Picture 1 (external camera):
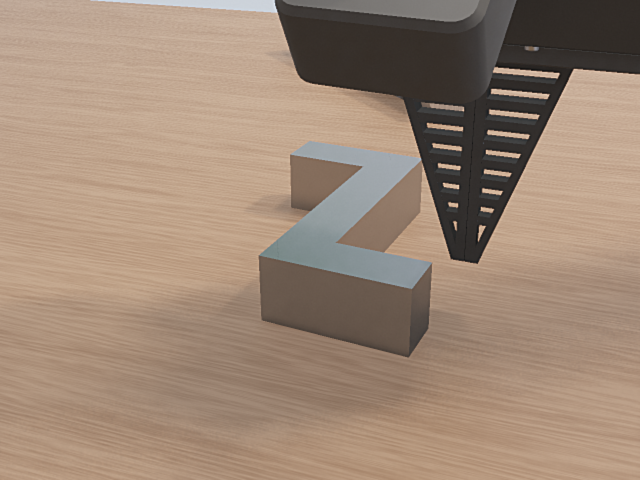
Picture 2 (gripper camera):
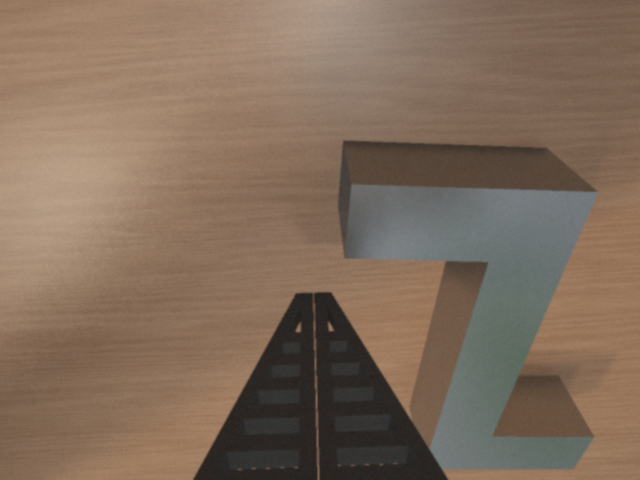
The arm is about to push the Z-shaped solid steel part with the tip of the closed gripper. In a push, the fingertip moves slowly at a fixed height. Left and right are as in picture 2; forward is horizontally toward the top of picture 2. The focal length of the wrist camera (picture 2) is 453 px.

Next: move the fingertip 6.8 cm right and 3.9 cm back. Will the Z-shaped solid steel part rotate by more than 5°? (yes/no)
yes

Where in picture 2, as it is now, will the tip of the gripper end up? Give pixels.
(522, 384)

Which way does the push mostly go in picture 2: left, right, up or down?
right

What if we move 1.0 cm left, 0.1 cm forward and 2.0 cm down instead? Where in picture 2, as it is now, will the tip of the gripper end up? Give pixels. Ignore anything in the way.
(279, 253)

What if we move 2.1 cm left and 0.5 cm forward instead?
(235, 285)

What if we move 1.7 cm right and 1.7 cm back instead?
(371, 340)

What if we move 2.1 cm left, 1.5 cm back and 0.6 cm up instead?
(241, 353)
